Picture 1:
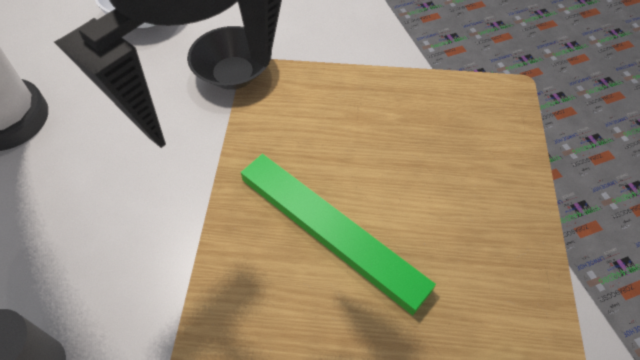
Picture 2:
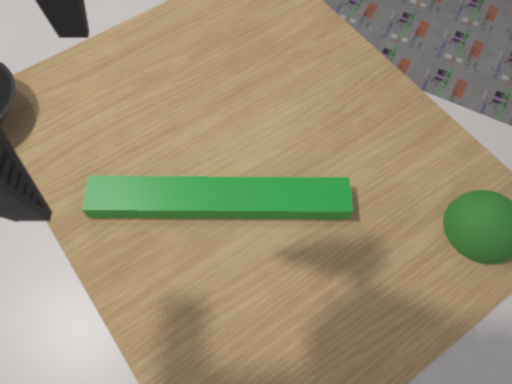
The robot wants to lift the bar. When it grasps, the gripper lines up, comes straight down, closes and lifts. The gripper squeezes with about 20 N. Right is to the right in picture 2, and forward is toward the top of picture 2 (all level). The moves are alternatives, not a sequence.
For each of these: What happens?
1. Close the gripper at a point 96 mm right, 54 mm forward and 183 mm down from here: The fingers miss it, and close on air.
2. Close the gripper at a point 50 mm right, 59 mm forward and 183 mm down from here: The fingers miss it, and close on air.
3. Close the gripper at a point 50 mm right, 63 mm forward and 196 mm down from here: It's held firmly, and lifts cleanly.
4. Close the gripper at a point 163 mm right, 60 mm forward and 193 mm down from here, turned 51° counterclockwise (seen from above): A finger catches its edge, and pushes it aside.
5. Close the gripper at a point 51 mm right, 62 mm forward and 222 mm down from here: A finger hits the table on the way in.
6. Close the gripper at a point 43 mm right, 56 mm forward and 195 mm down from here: It's held firmly, and lifts cleanly.
